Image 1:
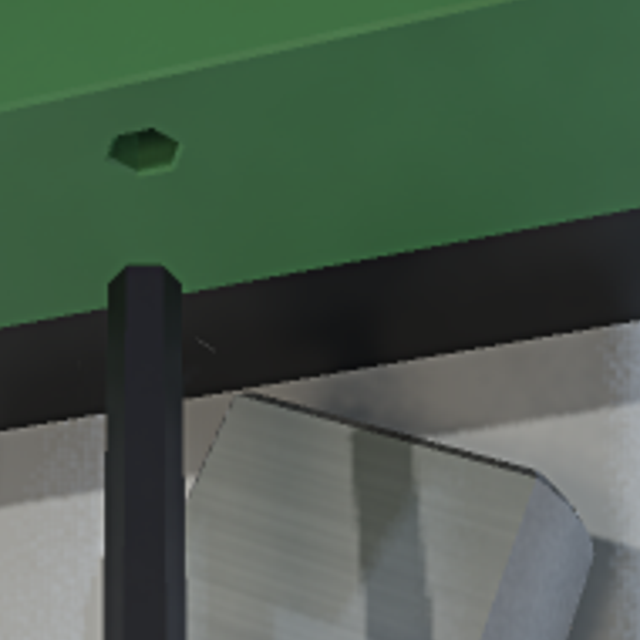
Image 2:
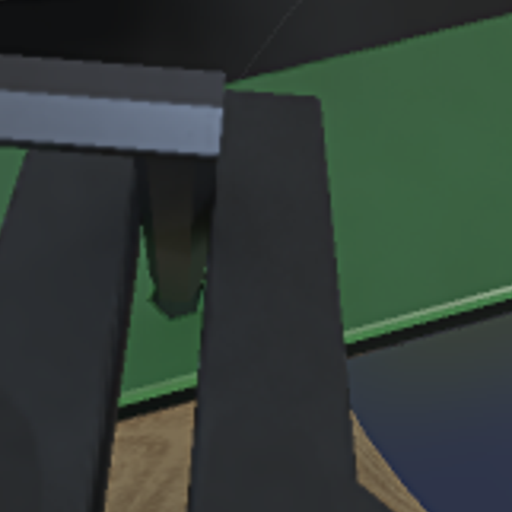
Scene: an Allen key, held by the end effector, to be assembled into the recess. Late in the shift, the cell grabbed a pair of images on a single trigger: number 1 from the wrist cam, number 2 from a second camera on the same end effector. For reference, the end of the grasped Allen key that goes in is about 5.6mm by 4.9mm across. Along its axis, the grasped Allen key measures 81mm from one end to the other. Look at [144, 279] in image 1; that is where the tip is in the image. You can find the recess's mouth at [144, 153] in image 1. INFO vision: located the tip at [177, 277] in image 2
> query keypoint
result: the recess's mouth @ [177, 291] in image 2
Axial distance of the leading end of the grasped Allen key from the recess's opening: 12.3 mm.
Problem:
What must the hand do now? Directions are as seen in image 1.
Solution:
Roll the Allen key 19° counterclockwise, as seen from its rear end. Then push it straight in.
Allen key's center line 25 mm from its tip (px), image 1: [144, 589]
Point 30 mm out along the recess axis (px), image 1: [144, 491]
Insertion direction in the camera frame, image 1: [0.00, -0.73, 0.68]
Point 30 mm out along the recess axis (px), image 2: [176, 253]
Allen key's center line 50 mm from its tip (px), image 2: [175, 195]
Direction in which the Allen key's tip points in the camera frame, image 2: [-0.08, 0.36, 0.93]
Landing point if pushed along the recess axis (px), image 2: [177, 291]
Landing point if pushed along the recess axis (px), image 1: [144, 153]
